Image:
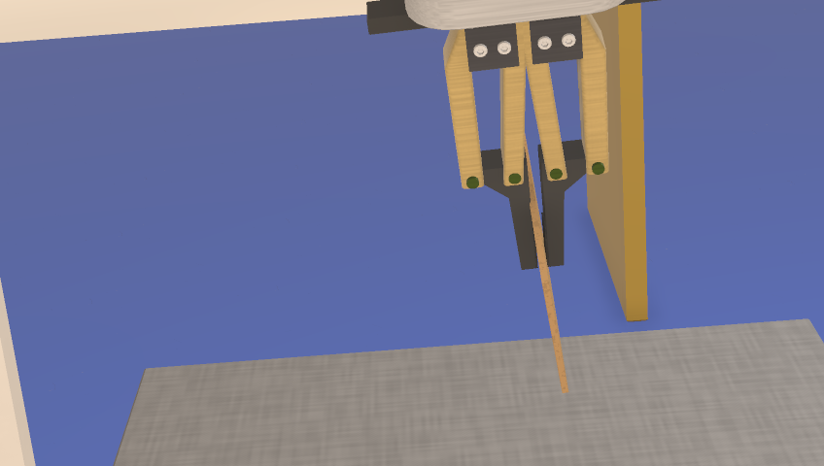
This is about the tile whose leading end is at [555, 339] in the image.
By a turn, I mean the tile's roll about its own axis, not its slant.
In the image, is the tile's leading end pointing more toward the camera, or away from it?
toward

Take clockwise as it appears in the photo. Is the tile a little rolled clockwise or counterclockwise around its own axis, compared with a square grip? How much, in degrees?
counterclockwise, 4°

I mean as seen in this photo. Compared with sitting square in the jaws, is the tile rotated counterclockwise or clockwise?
counterclockwise
